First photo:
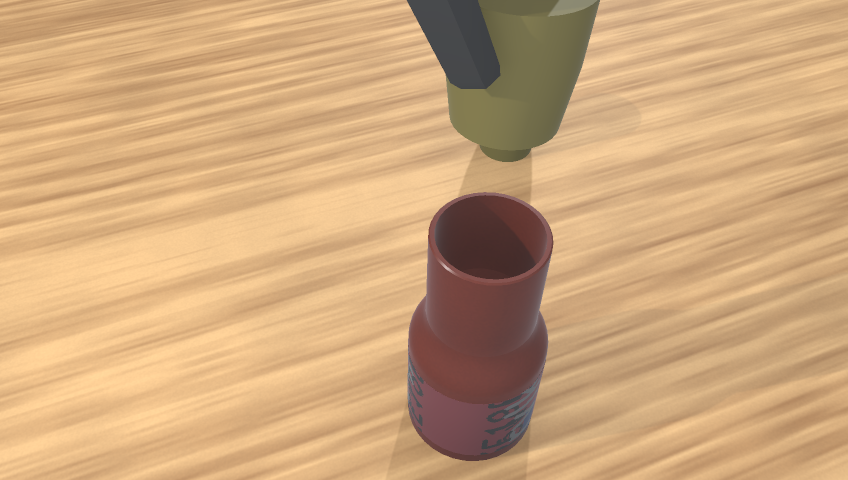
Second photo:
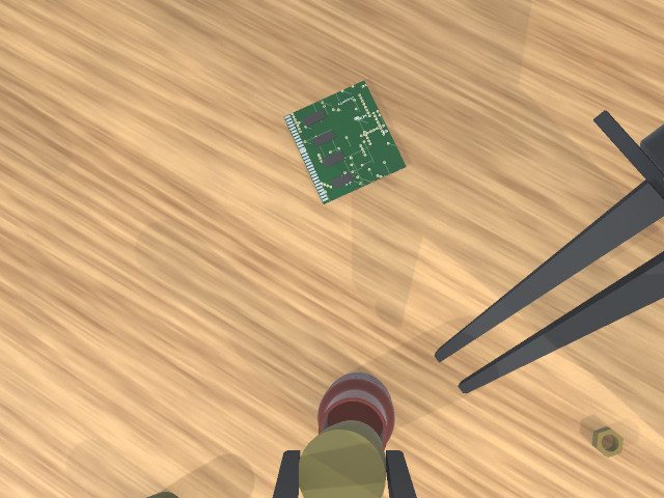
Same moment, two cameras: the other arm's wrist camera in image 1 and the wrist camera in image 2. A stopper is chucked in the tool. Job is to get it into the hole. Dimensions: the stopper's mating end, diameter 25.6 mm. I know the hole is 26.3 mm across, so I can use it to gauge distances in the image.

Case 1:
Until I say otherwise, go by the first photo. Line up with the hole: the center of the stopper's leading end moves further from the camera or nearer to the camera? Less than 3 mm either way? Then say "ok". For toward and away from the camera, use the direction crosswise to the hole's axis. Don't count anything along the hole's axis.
ok
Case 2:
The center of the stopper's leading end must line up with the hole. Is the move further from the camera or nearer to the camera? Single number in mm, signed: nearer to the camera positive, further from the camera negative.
-1.3
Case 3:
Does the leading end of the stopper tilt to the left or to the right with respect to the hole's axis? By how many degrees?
0.5 degrees left
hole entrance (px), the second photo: (352, 433)
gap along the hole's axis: 36.0 mm
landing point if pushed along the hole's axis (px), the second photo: (355, 432)
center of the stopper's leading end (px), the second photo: (352, 451)
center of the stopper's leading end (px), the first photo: (504, 117)
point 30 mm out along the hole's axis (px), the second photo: (349, 449)
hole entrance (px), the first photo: (490, 235)
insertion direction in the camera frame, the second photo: [0.07, 0.14, 0.99]
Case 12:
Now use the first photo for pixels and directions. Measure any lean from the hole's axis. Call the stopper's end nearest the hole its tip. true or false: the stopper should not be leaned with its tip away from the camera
false
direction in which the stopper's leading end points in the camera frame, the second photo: [0.16, 0.10, 0.98]
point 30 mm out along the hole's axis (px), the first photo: (503, 136)
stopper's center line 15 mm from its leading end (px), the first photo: (513, 48)
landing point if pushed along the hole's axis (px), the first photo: (489, 239)
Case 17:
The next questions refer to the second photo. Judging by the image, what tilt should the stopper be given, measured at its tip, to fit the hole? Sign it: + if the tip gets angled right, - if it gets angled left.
-5.2°
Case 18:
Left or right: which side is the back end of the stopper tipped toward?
Left
